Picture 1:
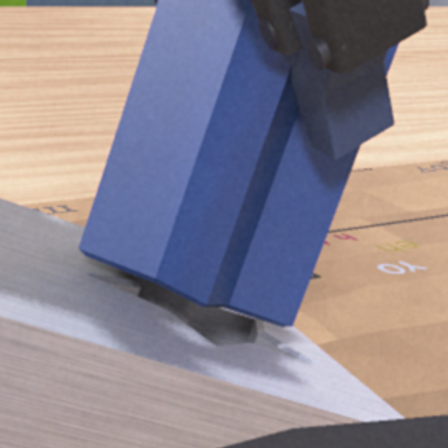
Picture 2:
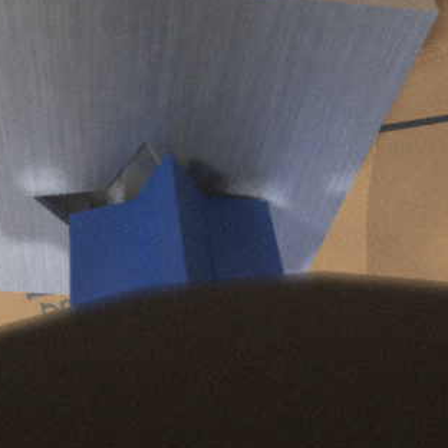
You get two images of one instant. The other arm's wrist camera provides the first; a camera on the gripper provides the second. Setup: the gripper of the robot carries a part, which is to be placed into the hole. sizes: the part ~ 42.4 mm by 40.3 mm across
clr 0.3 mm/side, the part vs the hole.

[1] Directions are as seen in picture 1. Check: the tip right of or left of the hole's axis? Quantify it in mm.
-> 5.6 mm left
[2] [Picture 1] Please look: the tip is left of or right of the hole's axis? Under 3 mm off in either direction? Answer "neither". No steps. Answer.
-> Left
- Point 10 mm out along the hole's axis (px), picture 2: (138,262)
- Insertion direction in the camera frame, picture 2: [0.00, -0.87, 0.49]
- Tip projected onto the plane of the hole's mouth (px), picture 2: (168,220)
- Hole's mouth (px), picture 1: (203,311)
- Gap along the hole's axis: 1.8 mm
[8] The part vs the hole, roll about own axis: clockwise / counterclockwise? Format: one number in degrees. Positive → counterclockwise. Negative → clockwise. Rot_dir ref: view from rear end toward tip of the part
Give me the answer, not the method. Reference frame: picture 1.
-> 5
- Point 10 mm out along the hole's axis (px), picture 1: (223,261)
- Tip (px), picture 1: (180,287)
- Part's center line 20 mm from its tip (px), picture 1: (216,183)
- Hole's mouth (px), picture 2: (139,228)
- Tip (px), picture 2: (168,226)
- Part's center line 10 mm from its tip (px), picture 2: (172,262)
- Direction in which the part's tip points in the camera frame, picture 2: [-0.09, -0.87, 0.48]
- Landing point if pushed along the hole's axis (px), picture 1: (177,295)
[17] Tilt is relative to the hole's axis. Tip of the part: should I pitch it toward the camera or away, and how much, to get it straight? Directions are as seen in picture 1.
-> Away, 5°
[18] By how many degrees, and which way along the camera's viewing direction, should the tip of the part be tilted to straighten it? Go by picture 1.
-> 5° away from the camera
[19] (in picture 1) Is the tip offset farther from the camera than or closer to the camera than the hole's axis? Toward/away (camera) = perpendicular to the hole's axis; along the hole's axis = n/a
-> Farther
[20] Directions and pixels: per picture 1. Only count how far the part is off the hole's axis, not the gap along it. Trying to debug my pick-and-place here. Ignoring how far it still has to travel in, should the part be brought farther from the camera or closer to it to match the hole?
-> Closer
